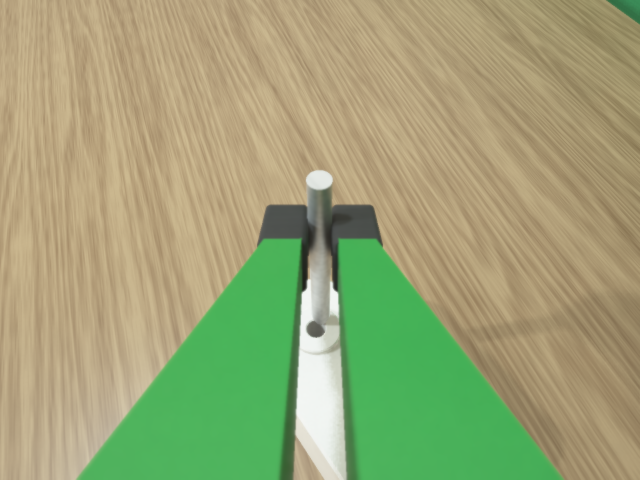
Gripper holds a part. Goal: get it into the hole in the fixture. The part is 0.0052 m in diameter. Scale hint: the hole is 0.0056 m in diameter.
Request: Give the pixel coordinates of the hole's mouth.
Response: [316, 328]

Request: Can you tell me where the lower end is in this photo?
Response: [320, 319]

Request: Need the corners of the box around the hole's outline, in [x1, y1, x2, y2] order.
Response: [306, 319, 325, 337]

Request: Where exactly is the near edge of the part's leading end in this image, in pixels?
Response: [320, 324]

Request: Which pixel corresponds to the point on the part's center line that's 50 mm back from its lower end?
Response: [319, 208]

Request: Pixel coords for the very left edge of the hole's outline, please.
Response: [306, 328]

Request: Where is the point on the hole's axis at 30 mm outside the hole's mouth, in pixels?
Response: [314, 271]

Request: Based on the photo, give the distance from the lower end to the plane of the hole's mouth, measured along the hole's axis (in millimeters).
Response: 0 mm

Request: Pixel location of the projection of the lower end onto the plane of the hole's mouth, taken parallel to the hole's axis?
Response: [320, 320]

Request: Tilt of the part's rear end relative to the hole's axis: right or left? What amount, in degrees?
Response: 0°

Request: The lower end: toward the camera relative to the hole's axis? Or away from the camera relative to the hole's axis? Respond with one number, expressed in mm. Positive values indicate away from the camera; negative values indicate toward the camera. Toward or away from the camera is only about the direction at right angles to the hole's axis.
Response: 3

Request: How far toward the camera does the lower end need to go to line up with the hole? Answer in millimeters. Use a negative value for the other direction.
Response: 3

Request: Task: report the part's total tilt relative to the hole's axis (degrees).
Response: 0°
